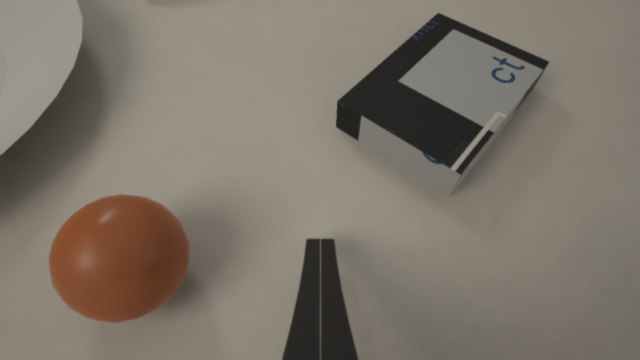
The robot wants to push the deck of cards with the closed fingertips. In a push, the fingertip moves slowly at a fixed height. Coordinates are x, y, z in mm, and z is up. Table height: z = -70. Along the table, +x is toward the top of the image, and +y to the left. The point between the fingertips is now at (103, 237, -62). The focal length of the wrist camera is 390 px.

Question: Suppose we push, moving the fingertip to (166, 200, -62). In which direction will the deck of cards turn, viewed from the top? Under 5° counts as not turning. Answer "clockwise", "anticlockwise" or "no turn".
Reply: clockwise

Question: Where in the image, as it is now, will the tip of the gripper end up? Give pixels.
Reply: (400, 113)

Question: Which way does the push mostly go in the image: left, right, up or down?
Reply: up

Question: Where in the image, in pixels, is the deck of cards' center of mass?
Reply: (442, 94)

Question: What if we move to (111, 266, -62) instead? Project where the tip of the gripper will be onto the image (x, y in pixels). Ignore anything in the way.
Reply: (242, 221)

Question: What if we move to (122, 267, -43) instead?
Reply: (233, 170)
